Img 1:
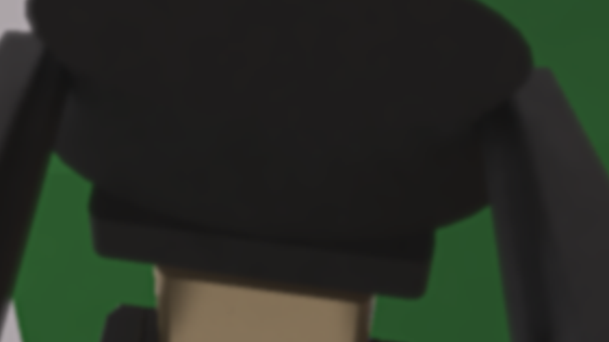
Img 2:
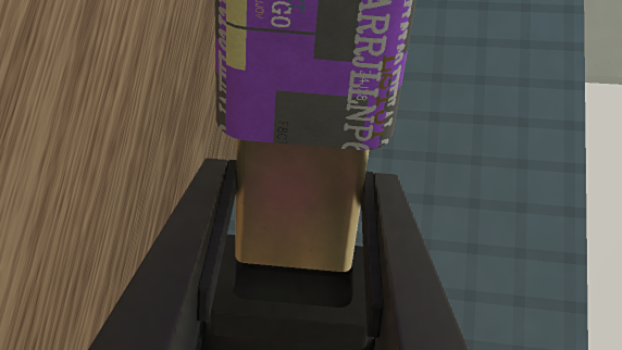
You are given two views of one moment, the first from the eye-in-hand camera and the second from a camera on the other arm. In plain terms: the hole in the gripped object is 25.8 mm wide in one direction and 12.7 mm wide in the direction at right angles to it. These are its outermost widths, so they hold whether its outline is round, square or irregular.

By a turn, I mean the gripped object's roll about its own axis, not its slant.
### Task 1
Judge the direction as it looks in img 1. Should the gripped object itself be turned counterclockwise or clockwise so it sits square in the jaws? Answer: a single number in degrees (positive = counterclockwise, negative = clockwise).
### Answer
4
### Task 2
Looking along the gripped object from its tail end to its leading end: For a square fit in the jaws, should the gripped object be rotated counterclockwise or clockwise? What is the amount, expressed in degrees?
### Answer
counterclockwise, 4°
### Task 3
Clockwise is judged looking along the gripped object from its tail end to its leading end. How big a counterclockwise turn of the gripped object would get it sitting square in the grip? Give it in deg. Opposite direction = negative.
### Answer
4
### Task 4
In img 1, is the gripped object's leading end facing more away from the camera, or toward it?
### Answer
away
